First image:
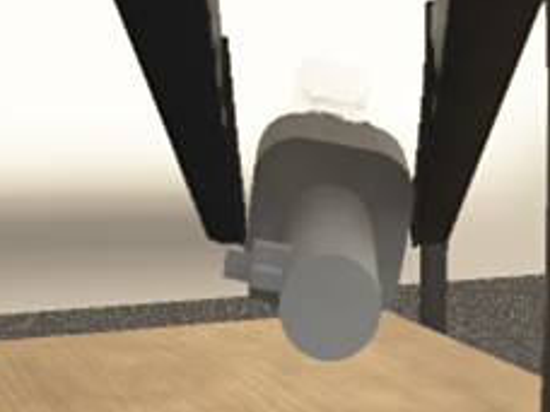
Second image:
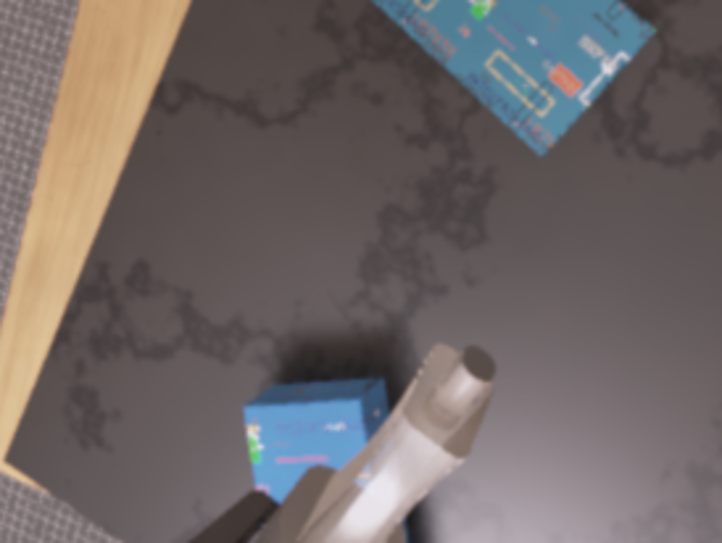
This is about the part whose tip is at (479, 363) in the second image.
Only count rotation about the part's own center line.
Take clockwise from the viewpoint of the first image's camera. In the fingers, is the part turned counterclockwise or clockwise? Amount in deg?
clockwise, 9°

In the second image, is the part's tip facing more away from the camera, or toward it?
toward
